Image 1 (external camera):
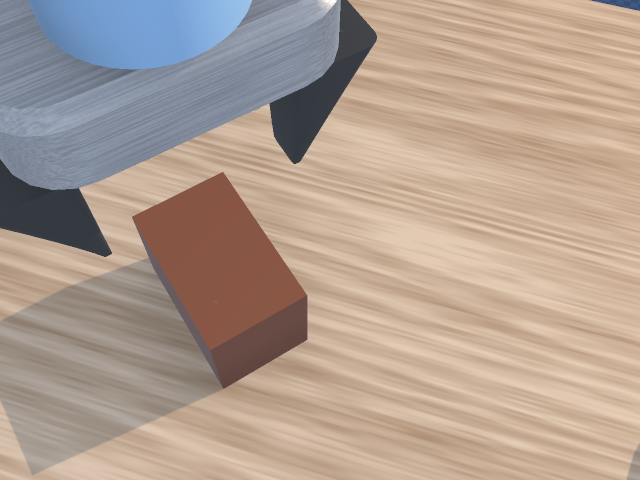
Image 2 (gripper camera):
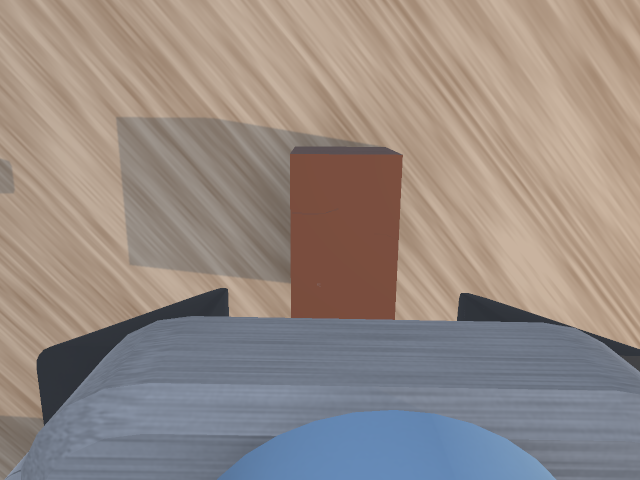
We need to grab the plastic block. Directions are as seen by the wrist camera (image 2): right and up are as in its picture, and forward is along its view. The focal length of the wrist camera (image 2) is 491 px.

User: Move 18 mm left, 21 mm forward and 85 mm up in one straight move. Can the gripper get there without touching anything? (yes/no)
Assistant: yes
